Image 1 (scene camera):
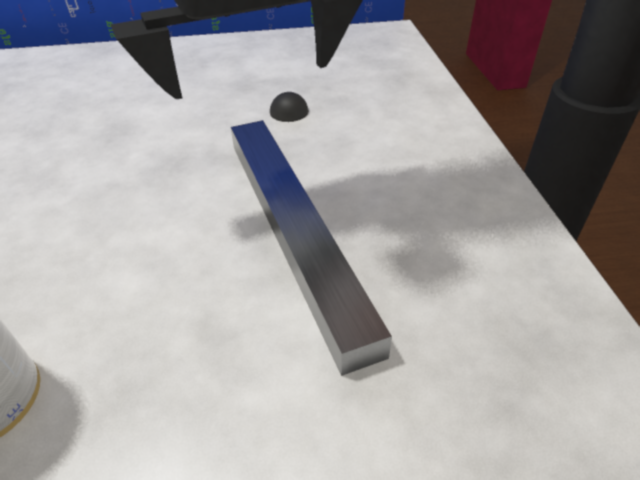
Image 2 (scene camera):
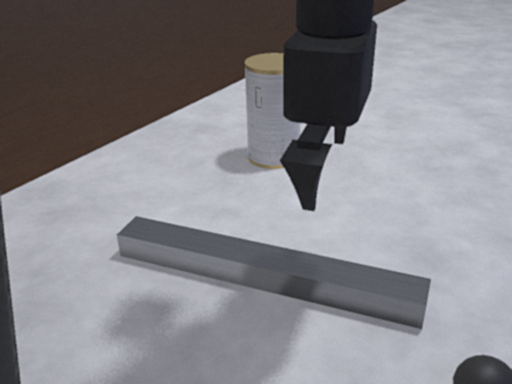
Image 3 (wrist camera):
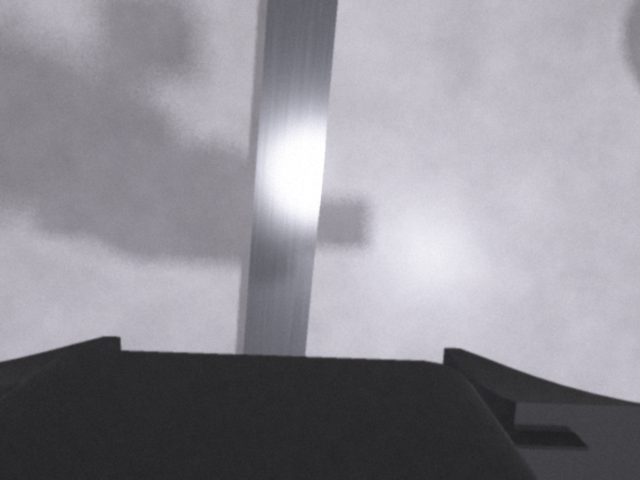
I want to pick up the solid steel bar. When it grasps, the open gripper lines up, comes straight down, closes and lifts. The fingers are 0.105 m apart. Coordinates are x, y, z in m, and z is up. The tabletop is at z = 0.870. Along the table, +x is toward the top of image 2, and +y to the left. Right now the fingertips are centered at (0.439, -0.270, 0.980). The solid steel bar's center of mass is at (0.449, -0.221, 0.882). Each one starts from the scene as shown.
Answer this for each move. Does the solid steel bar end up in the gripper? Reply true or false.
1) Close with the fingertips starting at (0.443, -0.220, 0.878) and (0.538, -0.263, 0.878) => false
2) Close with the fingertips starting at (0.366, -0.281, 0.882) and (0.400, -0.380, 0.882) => false
